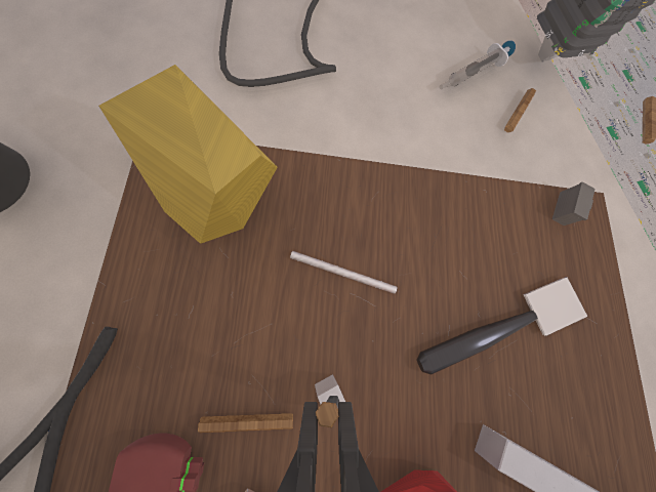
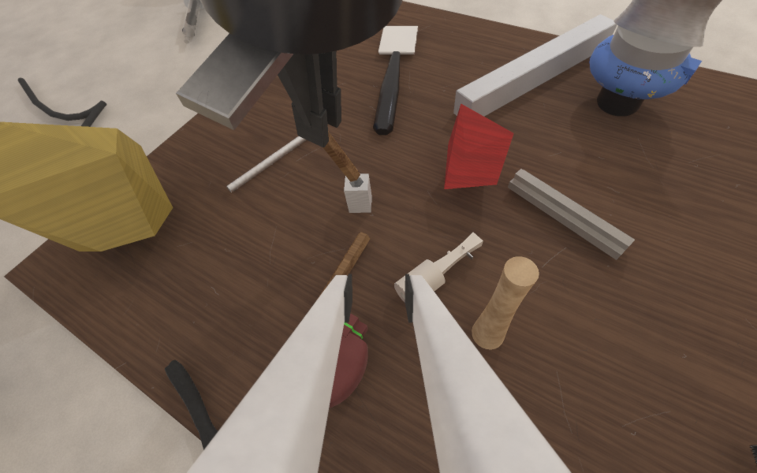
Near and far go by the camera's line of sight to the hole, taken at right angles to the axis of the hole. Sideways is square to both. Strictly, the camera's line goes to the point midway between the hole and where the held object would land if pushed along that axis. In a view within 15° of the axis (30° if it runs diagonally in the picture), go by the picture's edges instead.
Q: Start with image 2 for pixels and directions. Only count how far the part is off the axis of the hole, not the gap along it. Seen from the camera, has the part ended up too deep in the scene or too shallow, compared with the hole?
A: Too shallow

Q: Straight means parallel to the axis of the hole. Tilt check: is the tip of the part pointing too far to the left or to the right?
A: right

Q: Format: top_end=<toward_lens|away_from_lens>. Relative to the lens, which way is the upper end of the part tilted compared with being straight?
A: top_end=away_from_lens

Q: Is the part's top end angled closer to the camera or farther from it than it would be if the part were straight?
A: It's angled farther from the camera.
